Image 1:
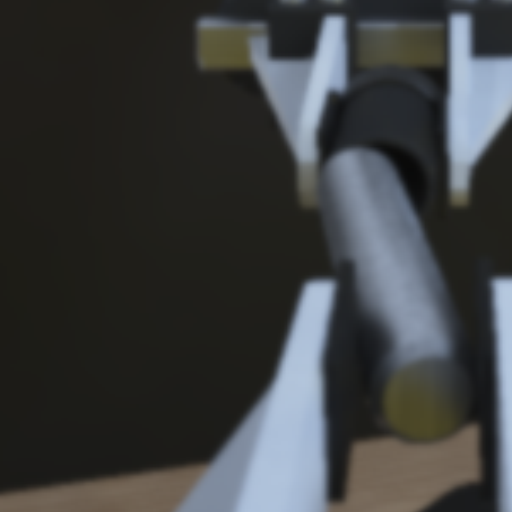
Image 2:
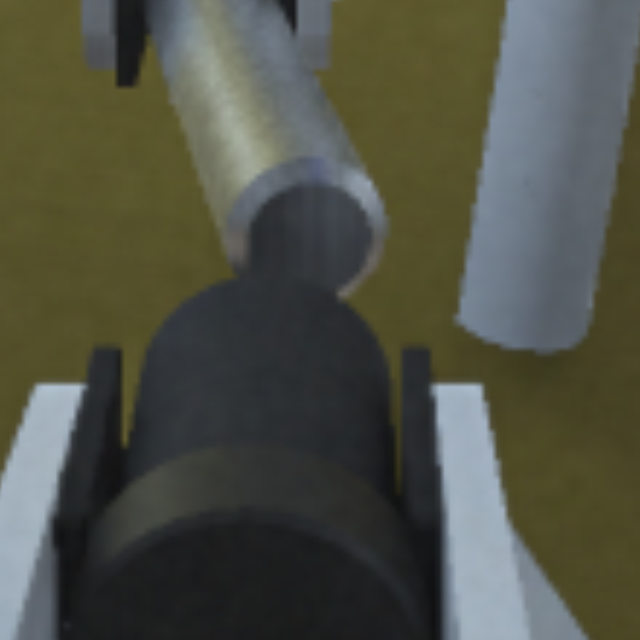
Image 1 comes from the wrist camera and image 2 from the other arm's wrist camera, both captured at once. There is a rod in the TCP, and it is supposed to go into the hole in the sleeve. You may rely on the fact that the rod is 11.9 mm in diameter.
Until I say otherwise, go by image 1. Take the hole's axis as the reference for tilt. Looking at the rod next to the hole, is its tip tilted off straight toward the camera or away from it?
Its tip is tilted off away from the camera.
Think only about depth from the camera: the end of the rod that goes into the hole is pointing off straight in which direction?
Away from the camera
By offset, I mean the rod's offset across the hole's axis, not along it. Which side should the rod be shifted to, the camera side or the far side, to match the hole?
The far side, 4.9 mm.
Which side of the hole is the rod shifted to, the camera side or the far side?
The camera side, 4.9 mm.
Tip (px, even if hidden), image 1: [356, 184]
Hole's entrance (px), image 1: [380, 187]
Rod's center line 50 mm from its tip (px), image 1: [409, 340]
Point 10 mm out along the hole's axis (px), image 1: [377, 213]
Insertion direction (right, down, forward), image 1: [-0.01, -0.22, 0.97]
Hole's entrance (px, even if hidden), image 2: [265, 390]
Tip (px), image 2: [309, 241]
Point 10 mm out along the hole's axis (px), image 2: [269, 326]
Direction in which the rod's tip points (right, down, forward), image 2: [0.18, 0.25, -0.95]
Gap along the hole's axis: 12.5 mm
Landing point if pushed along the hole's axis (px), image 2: [307, 314]
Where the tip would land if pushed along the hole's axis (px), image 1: [362, 154]
